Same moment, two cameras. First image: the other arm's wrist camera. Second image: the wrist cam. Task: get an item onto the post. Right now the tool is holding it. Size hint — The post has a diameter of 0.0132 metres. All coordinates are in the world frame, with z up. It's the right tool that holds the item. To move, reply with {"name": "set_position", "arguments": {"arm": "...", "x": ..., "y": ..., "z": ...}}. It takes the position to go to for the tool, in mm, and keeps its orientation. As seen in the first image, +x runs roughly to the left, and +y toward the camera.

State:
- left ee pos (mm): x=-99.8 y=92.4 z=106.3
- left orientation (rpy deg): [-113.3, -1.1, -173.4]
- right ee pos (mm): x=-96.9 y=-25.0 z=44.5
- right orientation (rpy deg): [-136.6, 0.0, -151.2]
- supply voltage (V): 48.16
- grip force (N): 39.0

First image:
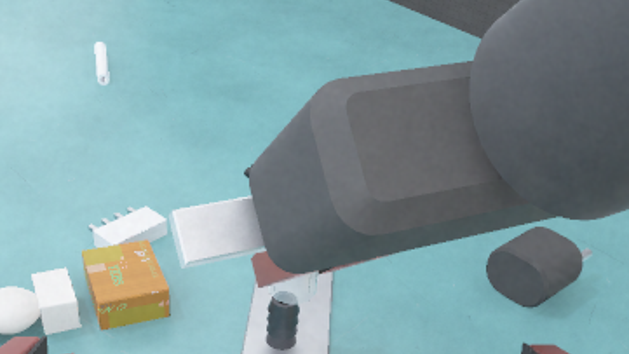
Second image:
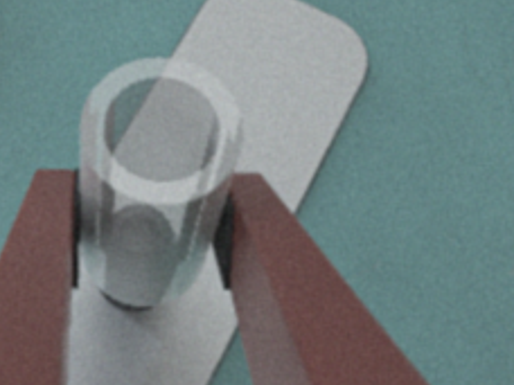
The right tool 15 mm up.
{"name": "set_position", "arguments": {"arm": "right", "x": -96.9, "y": -25.0, "z": 59.5}}
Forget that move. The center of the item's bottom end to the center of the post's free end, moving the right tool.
{"name": "set_position", "arguments": {"arm": "right", "x": -94.2, "y": -29.7, "z": 35.3}}
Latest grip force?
39.0 N
